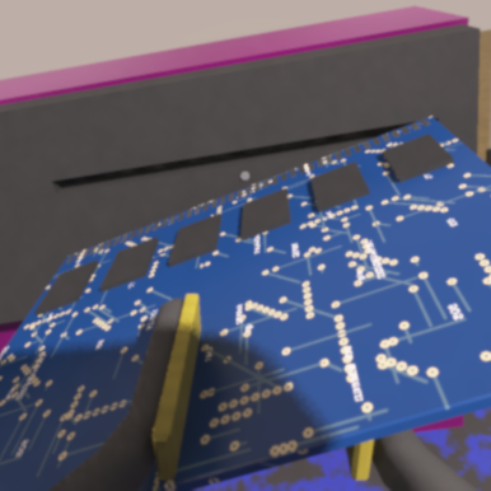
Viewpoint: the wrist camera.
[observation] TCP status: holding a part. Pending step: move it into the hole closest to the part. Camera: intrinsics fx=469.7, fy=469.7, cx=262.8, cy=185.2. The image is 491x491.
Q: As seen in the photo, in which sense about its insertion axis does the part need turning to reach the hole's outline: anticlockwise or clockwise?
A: clockwise
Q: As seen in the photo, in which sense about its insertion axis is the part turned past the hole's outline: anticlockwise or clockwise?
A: anticlockwise
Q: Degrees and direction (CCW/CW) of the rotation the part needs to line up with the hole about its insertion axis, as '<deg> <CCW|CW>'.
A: 13 CW
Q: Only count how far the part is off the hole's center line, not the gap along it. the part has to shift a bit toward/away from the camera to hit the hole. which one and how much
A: toward, 6 mm
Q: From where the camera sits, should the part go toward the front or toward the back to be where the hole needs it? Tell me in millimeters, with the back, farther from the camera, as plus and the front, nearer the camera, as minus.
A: -6 mm
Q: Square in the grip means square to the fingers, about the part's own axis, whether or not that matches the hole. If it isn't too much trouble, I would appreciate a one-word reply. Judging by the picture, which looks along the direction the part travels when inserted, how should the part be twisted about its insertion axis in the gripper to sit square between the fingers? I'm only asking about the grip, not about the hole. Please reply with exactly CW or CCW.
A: CW
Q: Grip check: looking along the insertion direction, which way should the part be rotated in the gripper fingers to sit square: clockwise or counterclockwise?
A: Clockwise
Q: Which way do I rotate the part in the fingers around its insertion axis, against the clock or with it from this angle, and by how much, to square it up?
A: With the clock, 23°
